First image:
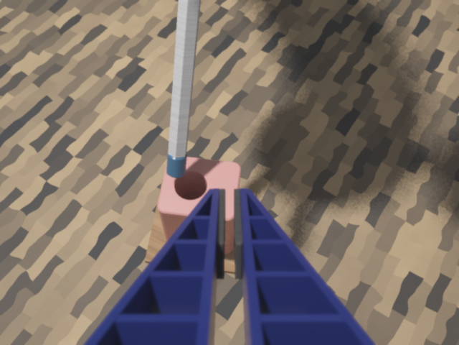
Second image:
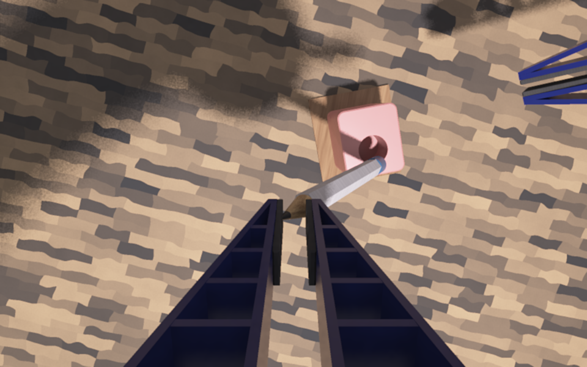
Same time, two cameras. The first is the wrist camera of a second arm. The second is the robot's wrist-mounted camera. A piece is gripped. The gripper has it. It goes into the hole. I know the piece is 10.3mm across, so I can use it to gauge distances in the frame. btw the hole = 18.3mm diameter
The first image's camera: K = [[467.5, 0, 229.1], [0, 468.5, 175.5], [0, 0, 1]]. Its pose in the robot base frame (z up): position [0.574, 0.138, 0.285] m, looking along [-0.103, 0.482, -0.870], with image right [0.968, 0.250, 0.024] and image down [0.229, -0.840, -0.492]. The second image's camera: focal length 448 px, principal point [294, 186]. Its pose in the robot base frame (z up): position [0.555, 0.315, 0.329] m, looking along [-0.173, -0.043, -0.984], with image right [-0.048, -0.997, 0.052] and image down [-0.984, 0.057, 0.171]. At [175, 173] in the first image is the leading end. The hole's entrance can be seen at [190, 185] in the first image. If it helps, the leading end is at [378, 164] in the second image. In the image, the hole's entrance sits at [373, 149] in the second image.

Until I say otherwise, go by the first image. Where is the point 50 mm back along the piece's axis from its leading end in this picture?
[182, 87]
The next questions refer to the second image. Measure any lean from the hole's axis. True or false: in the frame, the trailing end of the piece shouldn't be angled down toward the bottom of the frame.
True
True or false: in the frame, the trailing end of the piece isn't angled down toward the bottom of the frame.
False
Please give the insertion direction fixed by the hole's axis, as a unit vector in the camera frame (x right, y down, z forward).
[-0.05, -0.17, 0.98]
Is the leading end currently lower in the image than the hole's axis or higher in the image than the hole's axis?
Lower
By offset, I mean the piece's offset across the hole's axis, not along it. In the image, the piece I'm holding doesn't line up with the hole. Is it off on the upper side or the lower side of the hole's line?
lower
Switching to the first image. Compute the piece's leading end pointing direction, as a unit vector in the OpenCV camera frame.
[-0.13, 0.83, 0.55]
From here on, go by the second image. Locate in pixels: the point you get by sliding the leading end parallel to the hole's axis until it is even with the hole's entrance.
[374, 162]
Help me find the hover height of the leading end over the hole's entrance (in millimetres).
10.4 mm
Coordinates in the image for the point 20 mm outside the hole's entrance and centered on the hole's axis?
[381, 153]
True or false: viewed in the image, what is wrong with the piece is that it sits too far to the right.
True
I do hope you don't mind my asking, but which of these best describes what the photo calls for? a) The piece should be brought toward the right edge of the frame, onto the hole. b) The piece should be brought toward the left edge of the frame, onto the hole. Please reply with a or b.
b
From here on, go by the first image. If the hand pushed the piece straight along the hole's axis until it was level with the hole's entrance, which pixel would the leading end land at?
[177, 183]
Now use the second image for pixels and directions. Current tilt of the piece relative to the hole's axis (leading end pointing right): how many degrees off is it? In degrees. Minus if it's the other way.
28
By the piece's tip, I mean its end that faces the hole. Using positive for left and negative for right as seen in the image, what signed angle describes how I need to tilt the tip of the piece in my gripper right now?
28°
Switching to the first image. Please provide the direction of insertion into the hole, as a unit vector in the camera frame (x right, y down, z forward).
[-0.02, 0.49, 0.87]
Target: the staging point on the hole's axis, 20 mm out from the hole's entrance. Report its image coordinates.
[188, 167]
